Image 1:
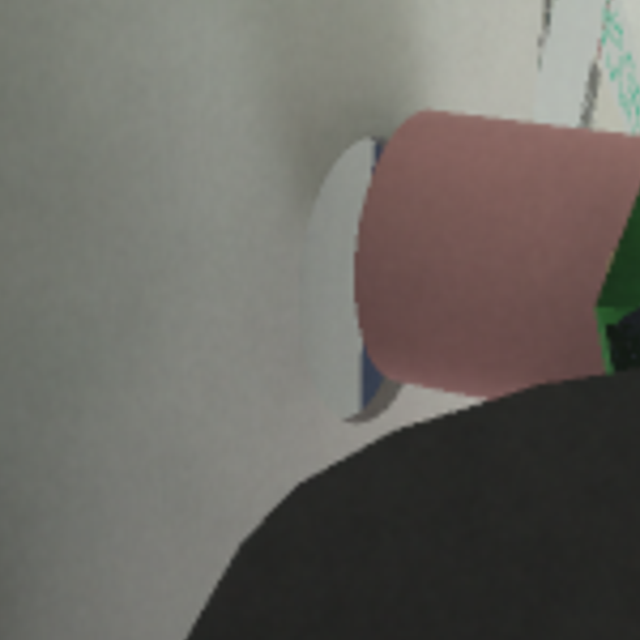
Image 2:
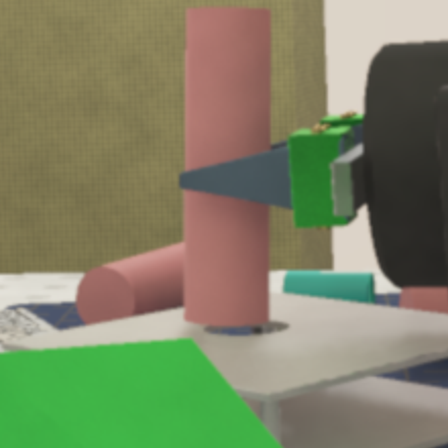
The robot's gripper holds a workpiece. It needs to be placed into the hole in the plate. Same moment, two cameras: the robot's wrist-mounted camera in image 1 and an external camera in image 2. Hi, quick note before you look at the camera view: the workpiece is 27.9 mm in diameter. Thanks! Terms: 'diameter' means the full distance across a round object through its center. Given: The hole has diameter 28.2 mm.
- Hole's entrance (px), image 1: (371, 281)
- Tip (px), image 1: (419, 246)
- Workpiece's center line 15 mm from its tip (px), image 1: (557, 268)
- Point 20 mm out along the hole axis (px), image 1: (564, 303)
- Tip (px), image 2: (226, 319)
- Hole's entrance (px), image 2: (246, 327)
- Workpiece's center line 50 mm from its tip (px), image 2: (227, 164)
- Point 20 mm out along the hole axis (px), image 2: (244, 265)
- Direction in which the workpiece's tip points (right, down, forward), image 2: [-0.01, 1.00, -0.04]
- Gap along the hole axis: 3 mm
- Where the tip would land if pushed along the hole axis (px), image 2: (227, 327)
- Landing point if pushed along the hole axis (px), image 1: (397, 243)
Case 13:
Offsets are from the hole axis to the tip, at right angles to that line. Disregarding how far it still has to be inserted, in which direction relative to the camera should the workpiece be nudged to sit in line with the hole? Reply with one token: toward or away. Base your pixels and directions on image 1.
toward
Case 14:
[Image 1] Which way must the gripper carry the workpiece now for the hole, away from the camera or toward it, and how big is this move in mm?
Toward the camera, 5 mm.
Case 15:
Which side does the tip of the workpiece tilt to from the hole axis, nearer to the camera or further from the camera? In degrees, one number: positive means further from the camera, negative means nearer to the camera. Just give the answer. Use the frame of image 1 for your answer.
0
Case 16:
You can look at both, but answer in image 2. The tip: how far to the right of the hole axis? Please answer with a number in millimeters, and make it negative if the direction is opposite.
-6
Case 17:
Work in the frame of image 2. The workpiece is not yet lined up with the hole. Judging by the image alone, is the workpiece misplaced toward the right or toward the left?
Toward the left
